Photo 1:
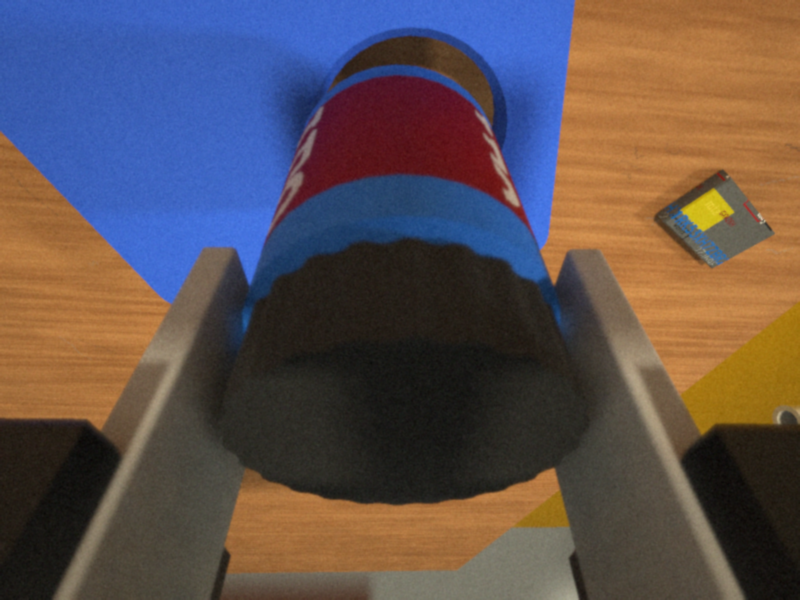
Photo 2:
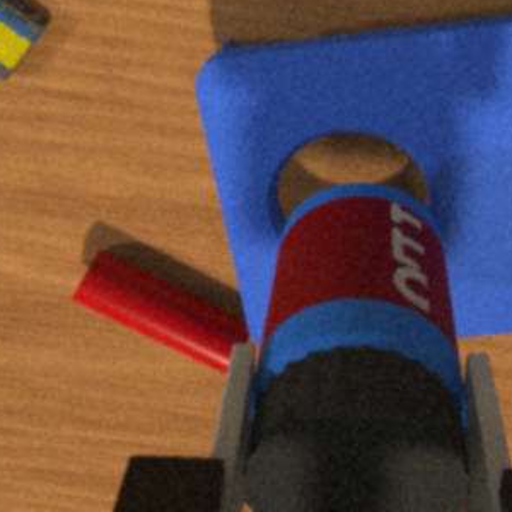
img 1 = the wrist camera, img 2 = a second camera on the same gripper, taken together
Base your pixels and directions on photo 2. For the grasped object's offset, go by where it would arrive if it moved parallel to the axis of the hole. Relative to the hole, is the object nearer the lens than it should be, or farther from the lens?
Farther
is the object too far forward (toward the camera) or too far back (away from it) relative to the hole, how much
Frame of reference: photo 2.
too far back, 2 mm
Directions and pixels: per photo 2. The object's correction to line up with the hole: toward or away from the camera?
Toward
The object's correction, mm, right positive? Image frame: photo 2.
-3 mm
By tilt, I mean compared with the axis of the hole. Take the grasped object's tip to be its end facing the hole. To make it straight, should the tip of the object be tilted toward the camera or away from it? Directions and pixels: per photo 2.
The tip should be tilted 3° away from the camera.
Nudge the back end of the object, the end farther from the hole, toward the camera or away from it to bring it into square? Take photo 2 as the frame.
Toward the camera
